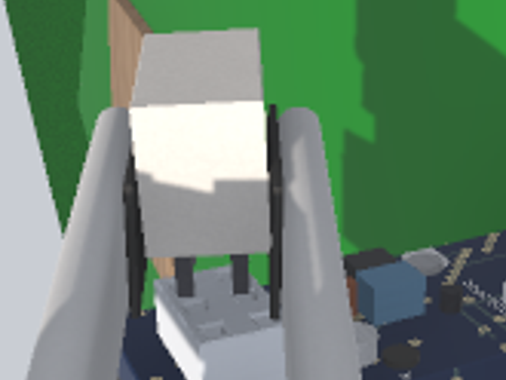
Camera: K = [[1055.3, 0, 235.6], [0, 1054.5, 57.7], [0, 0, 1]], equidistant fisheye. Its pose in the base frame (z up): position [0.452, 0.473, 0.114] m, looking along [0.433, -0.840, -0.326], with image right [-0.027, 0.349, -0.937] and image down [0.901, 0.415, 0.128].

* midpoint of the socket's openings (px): (221, 300)
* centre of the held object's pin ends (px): (214, 259)
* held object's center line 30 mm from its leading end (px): (199, 78)
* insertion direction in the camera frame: [0.04, 0.97, 0.25]
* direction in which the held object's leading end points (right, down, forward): [0.06, 0.92, 0.40]
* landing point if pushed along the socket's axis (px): (216, 293)
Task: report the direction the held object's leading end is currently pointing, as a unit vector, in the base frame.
[1.00, 0.07, -0.06]
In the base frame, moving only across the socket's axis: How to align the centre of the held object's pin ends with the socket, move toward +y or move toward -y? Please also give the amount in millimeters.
+y, 2.3 mm
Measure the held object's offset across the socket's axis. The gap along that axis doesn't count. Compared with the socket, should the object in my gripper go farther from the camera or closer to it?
It should go closer to the camera.
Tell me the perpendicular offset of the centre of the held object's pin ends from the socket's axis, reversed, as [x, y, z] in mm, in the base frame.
[-0.5, 2.3, 0.0]
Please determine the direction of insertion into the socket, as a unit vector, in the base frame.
[0.98, 0.20, 0.00]
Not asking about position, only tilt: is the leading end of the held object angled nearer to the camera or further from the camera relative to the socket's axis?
further
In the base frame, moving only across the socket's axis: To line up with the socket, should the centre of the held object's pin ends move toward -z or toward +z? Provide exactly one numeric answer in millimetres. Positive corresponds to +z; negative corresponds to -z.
0.0
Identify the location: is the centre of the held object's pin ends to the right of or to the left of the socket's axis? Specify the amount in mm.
left, 0.8 mm
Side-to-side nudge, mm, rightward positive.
0.8 mm
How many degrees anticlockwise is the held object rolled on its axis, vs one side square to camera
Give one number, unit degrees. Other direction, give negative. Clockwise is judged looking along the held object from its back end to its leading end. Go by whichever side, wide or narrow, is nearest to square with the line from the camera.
-3
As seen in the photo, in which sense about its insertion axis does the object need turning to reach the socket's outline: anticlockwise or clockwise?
anticlockwise
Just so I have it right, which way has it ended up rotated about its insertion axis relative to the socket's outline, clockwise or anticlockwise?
Clockwise
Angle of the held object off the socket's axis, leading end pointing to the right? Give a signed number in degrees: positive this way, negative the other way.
1
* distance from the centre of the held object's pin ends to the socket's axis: 2.4 mm
